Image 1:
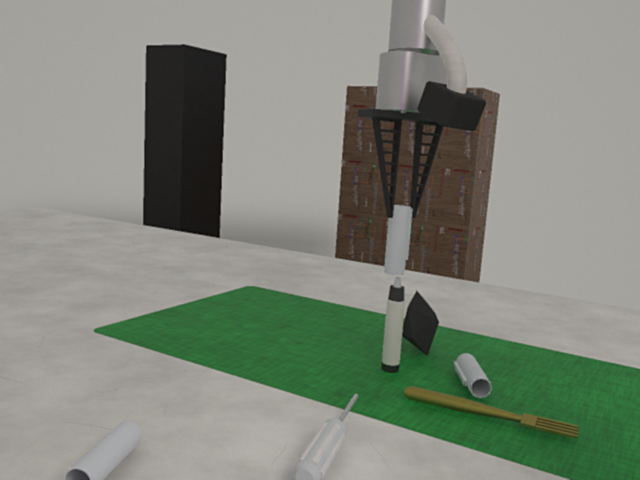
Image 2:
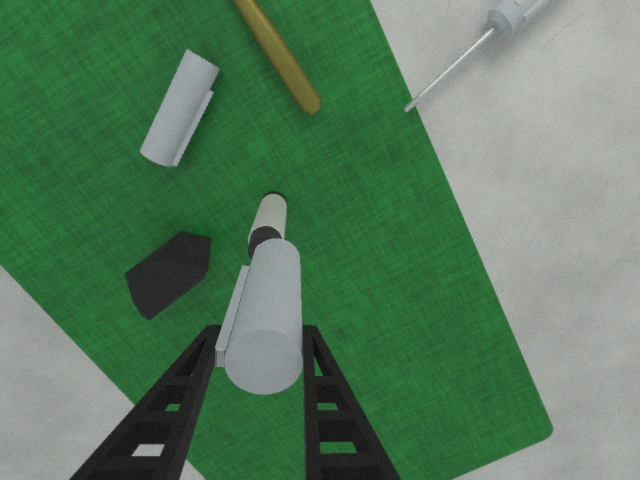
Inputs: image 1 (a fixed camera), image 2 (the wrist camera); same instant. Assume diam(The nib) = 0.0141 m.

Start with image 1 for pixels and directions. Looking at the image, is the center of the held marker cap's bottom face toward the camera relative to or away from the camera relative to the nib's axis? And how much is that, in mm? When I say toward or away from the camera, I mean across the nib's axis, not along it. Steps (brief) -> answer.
Image 1: leading end at [394, 272], nib at [398, 277]
Image 2: leading end at [276, 260], nib at [262, 259]
Let g be the gap along the axis, d the offset away from image 1's camera, and s the offset to the right in image 1
s ≈ -3.5 mm
In image 1 it looks 3.8 mm out along the axis: 0.98 g + 0.21 d = 3.8
In image 2 it looks -0.8 mm out along the axis: 0.4 g + 0.83 d - 0.38 s = -0.8
Solving: g = 4.9 mm, d = -4.9 mm
Answer: 4.9 mm toward

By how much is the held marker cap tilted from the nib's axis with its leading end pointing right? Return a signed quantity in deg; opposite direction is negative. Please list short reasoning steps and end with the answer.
Leading end at [394, 272]
50 mm back along its center line: [399, 214]
If it were straight, that would be at [399, 214]
The difference has a component of 0.0 px left
At about 1.21 px/mm, that's 0.0 / 1.21 = 0.0 mm
Its back end leans asin(0.0 / 50) = 0° that way
Answer: 0

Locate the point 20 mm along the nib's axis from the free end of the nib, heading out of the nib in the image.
[400, 254]

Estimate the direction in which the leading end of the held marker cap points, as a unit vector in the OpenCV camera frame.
[-0.06, 0.98, 0.17]

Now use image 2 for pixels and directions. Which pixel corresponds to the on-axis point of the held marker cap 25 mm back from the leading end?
[272, 293]

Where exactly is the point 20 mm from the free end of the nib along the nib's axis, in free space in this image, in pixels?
[256, 283]

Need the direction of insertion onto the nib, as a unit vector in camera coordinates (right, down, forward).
[-0.05, -0.33, 0.94]

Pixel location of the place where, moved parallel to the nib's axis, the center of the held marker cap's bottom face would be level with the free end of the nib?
[277, 254]

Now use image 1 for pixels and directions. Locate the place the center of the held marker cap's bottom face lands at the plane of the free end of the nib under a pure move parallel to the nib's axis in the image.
[393, 278]
